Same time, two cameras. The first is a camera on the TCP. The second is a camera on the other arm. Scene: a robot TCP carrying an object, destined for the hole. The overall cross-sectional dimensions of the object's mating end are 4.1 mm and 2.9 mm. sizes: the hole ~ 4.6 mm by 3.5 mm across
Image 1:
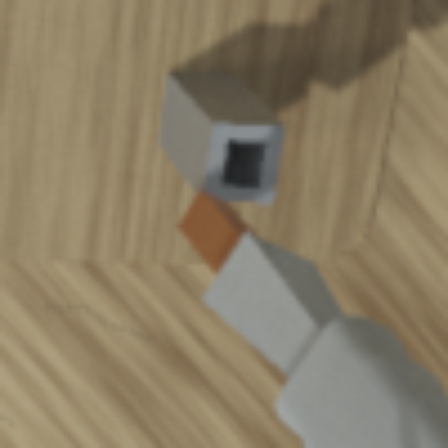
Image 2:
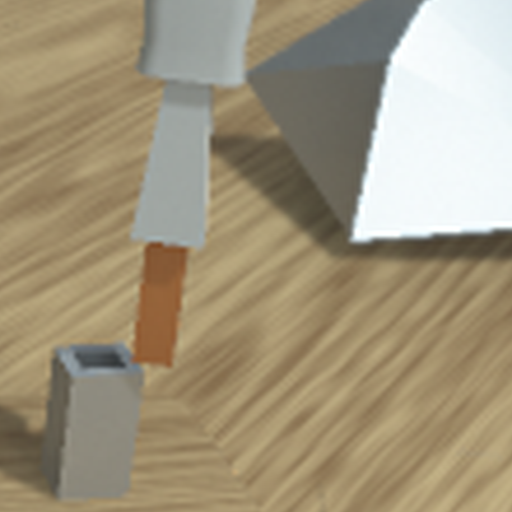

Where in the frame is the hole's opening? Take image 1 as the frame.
[243, 163]
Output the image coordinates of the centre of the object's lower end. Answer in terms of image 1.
[201, 213]
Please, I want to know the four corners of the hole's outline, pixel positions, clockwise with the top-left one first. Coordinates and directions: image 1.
[227, 139], [266, 140], [259, 187], [221, 186]
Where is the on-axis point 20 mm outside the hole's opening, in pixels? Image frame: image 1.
[325, 258]
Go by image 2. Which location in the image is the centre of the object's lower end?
[152, 358]
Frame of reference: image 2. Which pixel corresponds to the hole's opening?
[99, 359]
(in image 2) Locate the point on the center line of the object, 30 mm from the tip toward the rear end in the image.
[191, 65]
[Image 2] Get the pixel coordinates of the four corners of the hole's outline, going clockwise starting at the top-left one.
[72, 352], [115, 350], [126, 366], [82, 369]
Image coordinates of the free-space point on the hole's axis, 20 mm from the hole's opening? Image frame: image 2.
[121, 175]
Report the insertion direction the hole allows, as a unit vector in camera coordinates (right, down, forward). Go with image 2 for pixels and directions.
[-0.08, 0.86, 0.50]
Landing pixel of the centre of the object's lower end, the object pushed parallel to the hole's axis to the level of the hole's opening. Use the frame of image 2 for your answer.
[150, 375]
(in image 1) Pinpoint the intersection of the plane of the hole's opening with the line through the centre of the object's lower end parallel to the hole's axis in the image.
[195, 205]
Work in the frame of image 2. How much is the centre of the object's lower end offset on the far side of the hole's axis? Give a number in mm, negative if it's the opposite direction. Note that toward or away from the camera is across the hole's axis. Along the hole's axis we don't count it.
-2.0
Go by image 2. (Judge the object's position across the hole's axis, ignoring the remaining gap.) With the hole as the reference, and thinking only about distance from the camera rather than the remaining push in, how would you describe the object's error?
Closer to the camera than the target
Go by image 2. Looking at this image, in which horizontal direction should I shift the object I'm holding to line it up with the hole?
To the left.
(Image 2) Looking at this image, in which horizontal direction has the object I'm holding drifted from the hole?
To the right.
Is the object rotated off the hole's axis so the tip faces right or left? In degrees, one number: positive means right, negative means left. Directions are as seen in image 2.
0
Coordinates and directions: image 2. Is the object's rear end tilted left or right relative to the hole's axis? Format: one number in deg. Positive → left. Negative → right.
0
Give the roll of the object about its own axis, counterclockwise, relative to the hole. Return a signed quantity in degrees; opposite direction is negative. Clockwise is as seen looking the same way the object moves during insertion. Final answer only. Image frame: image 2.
-25
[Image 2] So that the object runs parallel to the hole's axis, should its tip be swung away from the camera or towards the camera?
Away
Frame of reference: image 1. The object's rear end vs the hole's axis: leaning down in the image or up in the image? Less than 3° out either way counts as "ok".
ok
